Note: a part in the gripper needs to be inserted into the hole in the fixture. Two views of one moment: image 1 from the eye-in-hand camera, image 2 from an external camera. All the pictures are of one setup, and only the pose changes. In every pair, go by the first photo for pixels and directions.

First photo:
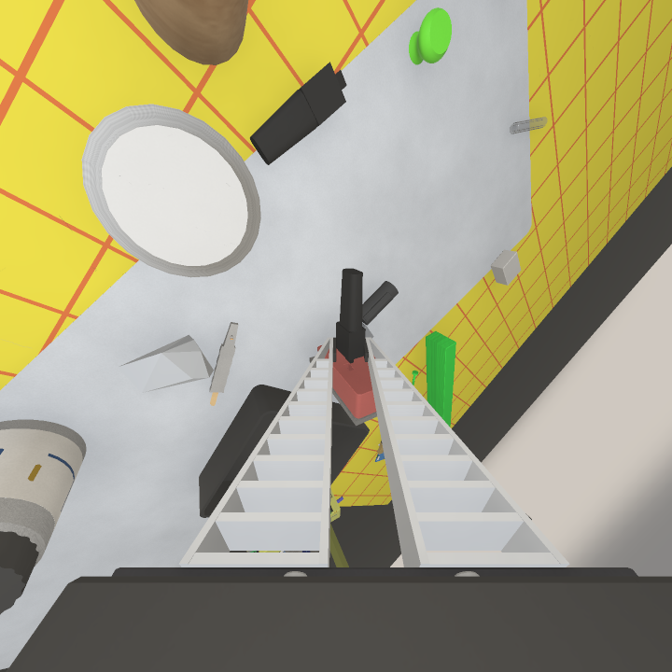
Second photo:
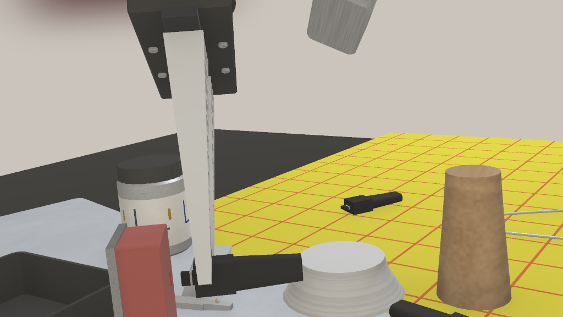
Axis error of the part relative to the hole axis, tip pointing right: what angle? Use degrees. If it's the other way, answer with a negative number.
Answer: 0
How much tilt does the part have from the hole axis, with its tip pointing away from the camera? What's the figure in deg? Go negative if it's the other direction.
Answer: 0
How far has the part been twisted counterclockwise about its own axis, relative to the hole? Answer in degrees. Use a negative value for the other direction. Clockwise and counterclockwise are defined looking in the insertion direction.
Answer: 0
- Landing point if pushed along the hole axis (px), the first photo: (349, 366)

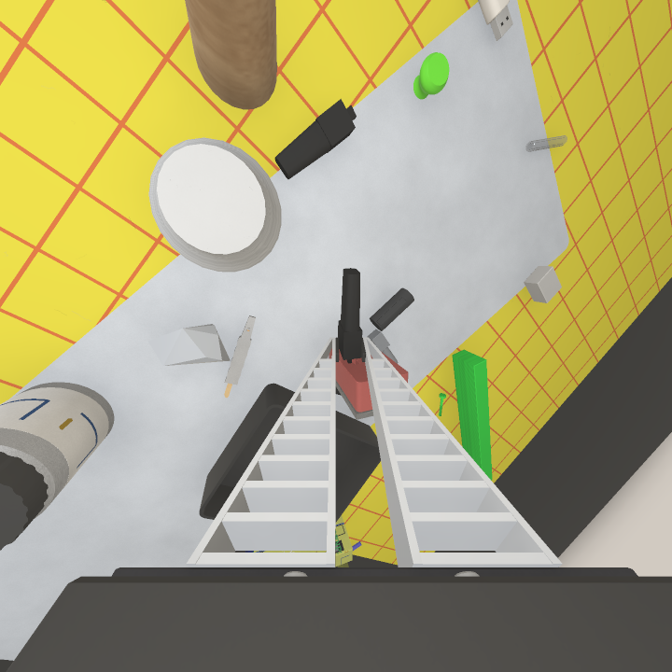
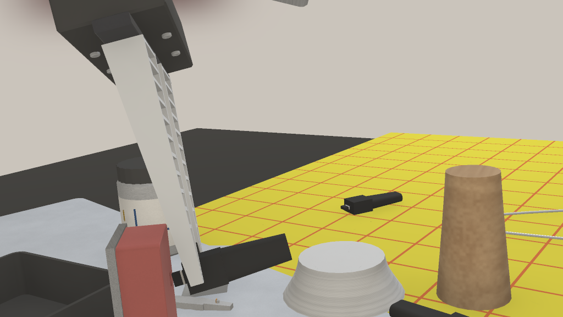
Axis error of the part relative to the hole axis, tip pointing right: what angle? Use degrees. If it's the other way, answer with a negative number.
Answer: -2
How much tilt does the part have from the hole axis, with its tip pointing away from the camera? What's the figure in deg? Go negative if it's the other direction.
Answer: 11
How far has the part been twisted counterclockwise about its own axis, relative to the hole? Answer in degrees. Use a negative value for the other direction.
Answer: -6
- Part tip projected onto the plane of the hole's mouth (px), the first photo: (348, 361)

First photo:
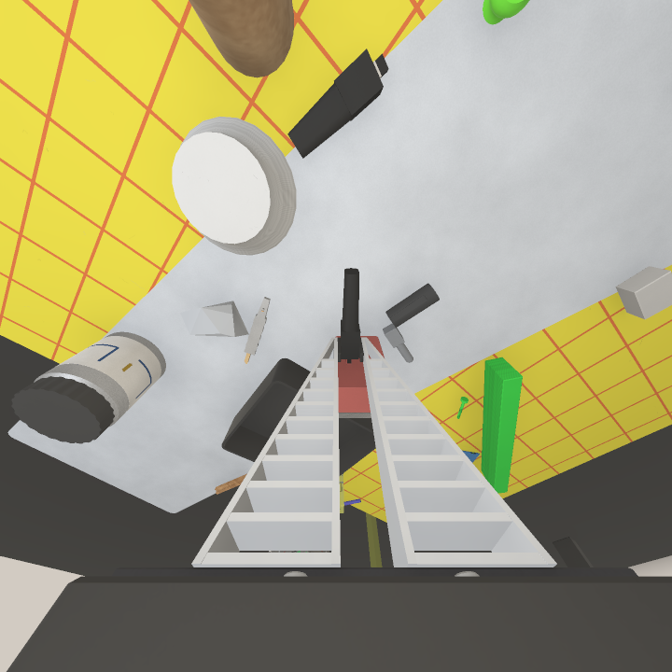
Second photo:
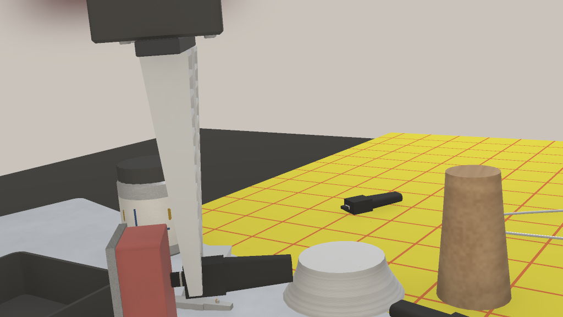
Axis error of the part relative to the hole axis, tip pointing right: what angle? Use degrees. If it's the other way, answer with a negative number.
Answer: 0
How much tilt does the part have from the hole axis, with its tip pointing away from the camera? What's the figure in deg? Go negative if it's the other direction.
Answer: 0
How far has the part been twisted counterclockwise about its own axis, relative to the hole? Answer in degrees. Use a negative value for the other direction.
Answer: 0
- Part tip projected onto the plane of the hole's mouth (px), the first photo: (349, 360)

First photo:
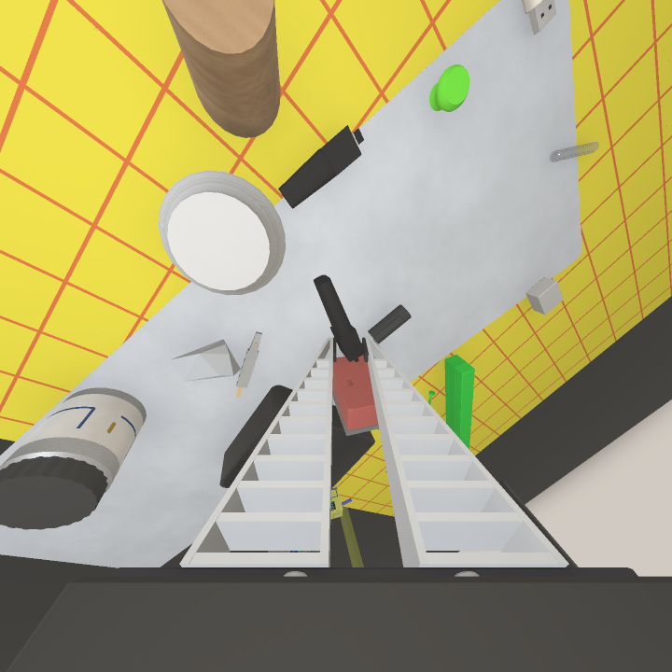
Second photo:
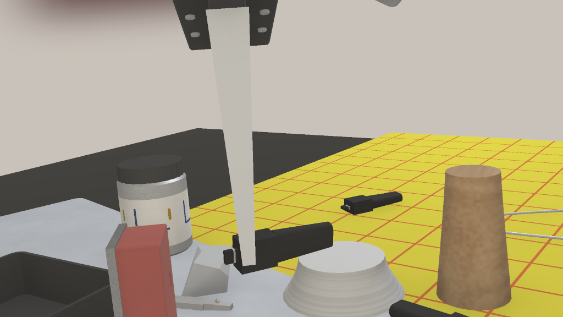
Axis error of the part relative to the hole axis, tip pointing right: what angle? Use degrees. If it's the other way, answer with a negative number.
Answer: 20
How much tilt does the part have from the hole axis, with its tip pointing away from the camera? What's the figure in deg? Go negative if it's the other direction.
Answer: 7
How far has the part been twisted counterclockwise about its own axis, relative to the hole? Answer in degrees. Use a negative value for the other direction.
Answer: 6
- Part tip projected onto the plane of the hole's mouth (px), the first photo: (353, 389)

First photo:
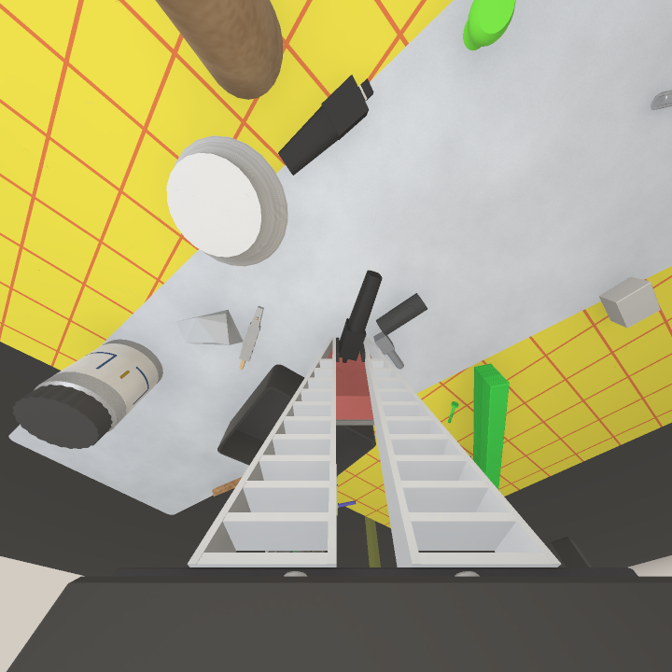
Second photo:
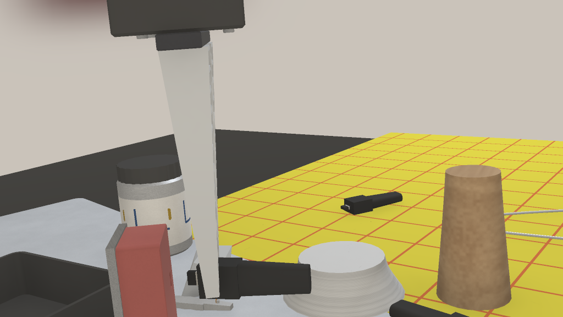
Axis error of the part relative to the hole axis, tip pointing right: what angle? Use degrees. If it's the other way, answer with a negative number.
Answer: -15
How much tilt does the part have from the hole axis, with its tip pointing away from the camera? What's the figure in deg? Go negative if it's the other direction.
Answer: -1
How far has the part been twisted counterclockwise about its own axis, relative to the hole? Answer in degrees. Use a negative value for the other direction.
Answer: 0
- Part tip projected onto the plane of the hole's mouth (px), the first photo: (343, 370)
